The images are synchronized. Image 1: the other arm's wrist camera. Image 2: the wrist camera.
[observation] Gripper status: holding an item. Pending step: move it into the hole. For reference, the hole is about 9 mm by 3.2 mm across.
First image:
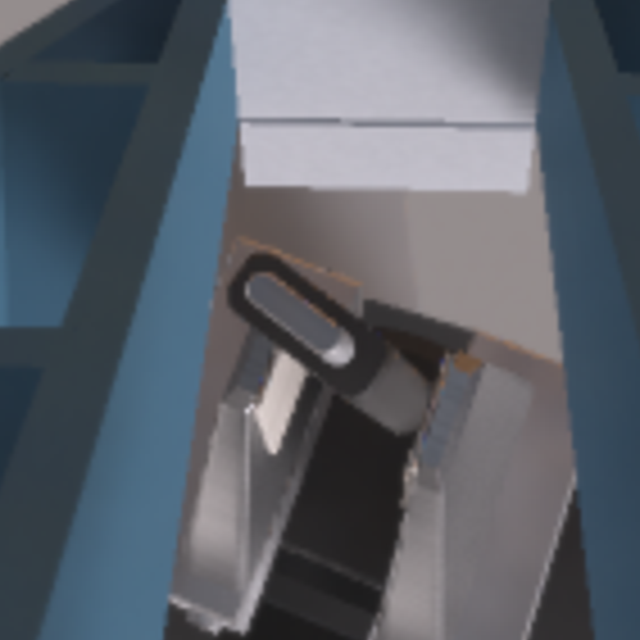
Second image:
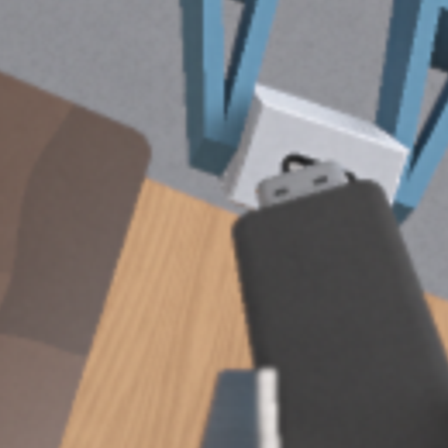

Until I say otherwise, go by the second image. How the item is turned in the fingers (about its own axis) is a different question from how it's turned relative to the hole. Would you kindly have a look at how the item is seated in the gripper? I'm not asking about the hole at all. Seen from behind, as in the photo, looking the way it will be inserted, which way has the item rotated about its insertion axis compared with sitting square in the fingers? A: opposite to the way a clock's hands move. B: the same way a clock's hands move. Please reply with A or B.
A
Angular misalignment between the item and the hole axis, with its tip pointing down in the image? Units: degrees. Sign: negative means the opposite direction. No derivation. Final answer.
-19.1
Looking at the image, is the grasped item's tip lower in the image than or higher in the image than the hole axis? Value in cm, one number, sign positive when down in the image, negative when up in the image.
-0.4
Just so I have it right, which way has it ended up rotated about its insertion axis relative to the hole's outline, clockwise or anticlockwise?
Anticlockwise
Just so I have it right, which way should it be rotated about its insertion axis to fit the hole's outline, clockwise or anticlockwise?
Clockwise
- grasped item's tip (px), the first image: (293, 312)
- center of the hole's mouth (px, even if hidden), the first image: (387, 108)
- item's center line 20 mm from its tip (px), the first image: (330, 343)
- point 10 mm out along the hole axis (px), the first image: (386, 184)
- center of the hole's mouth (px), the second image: (319, 176)
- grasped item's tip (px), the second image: (299, 179)
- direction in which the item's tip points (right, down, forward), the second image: [-0.09, -0.28, 0.96]
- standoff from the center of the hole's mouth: 2.6 cm
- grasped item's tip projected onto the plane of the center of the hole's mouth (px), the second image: (268, 139)
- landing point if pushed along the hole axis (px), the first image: (282, 135)
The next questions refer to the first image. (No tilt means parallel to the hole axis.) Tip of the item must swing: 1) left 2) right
2
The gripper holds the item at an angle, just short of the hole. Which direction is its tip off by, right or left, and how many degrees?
Left, 7.5 degrees
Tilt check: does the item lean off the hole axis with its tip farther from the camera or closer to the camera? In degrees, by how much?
17.6° closer
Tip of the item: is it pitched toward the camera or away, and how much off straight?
Toward, 17.6°
